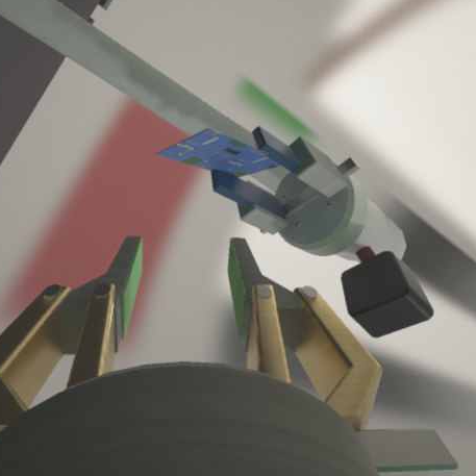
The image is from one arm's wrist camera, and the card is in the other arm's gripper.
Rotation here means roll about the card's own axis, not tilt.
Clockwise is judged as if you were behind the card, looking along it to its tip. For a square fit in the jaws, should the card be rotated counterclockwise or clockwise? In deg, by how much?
Clockwise, 23.8°
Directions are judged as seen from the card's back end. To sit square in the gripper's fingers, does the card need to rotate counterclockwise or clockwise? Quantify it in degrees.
Clockwise, 23.8°
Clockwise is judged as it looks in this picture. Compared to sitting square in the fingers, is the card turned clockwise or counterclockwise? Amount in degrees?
Clockwise, 23.8°
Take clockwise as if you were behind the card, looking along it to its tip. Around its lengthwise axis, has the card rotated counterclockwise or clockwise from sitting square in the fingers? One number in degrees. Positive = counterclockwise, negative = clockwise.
23.8
